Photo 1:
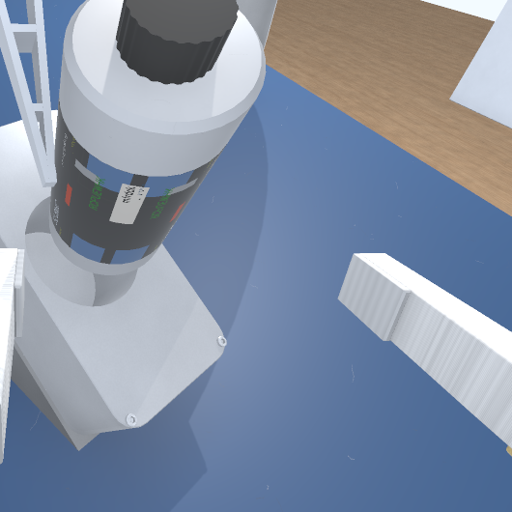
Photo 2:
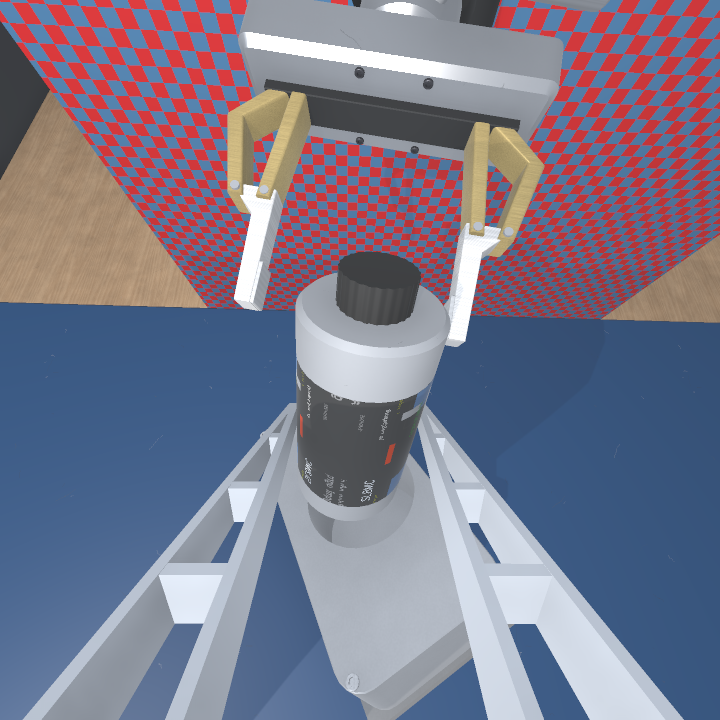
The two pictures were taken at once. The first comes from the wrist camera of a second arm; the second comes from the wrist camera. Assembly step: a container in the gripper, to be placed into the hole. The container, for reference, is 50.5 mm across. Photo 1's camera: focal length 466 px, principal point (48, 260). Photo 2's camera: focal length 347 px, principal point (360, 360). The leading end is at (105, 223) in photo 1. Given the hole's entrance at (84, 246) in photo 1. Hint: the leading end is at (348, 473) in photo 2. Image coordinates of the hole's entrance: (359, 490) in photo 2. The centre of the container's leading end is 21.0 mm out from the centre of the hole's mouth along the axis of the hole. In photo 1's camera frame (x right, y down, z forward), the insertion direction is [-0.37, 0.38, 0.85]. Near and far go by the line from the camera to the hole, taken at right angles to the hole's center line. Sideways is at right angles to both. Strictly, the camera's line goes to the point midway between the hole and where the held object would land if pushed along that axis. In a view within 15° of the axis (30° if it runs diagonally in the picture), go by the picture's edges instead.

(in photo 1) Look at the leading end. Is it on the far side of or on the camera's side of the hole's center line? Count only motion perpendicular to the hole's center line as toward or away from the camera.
far side

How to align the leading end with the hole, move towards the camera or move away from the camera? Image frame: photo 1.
towards
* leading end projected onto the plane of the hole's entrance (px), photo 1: (85, 242)
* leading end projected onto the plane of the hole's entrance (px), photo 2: (358, 494)

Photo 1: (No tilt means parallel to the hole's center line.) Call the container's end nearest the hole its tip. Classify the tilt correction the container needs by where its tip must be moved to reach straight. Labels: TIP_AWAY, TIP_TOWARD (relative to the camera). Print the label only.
TIP_TOWARD

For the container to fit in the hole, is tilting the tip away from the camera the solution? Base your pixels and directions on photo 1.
No
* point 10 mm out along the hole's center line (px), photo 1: (93, 237)

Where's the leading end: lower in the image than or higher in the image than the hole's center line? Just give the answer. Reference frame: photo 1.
higher

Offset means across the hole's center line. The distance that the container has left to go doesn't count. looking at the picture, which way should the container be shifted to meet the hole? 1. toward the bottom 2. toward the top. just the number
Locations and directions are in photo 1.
1
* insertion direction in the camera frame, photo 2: [0.24, 0.75, 0.62]

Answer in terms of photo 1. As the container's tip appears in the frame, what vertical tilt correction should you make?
Tip tilted up

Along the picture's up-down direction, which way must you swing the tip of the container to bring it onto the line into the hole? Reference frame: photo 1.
Upward
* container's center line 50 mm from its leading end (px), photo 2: (358, 406)
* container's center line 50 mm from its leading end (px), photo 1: (127, 158)

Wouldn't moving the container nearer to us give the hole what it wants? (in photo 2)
No

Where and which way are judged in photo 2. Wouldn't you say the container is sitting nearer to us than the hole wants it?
Yes
